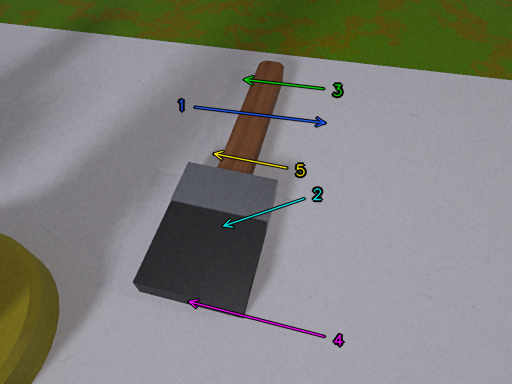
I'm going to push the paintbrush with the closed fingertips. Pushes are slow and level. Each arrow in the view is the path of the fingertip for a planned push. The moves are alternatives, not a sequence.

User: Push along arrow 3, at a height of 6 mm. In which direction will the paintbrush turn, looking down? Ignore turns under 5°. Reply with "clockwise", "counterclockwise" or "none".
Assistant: counterclockwise

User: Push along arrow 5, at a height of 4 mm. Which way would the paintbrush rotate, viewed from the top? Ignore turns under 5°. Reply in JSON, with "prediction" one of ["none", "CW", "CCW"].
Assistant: {"prediction": "CCW"}
